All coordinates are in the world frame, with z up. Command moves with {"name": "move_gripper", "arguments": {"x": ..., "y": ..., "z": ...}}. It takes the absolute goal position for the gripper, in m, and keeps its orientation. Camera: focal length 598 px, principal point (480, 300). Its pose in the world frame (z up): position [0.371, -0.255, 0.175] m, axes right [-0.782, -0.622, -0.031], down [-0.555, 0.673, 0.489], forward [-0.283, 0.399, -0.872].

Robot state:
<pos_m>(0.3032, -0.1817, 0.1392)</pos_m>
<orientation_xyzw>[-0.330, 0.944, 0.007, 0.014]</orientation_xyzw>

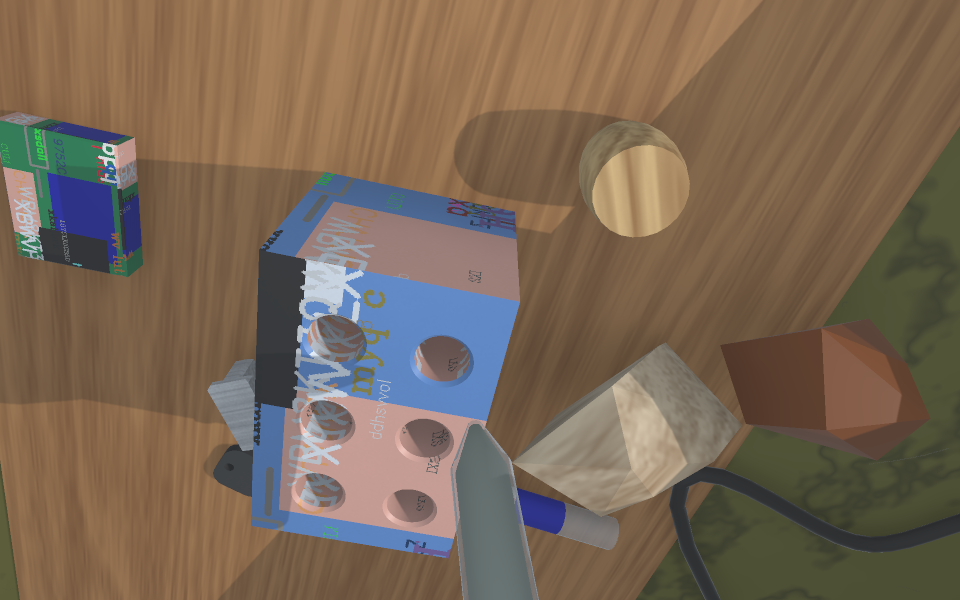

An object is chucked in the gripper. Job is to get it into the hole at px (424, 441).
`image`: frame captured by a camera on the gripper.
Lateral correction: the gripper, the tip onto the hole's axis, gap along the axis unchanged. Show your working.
Now at (0.3032, -0.1817, 0.1392)
Move by (-0.0020, 0.0250, 0.0000)
x: 0.3032 - 0.0020 = 0.3012
y: -0.1817 + 0.0250 = -0.1567
z: 0.1392 + 0.0000 = 0.1392
Answer: {"name": "move_gripper", "arguments": {"x": 0.3012, "y": -0.1567, "z": 0.1392}}
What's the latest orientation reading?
[-0.330, 0.944, 0.007, 0.014]
